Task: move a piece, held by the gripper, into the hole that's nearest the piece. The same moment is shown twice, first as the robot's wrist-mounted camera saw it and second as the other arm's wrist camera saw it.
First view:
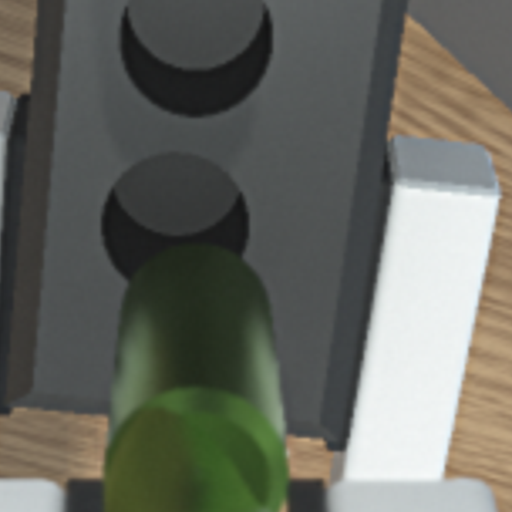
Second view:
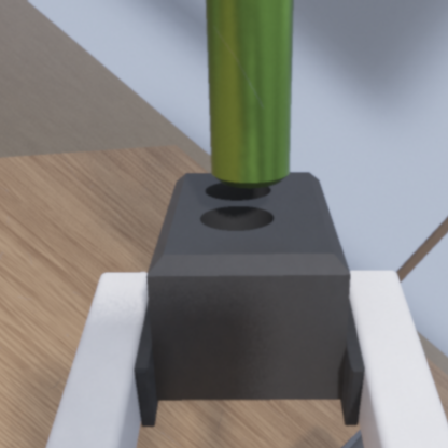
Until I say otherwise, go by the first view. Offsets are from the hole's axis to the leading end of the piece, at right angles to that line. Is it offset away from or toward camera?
Away

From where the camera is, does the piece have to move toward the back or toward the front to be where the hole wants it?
front

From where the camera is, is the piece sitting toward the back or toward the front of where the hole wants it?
back

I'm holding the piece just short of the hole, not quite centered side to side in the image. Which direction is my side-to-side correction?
Leftward.
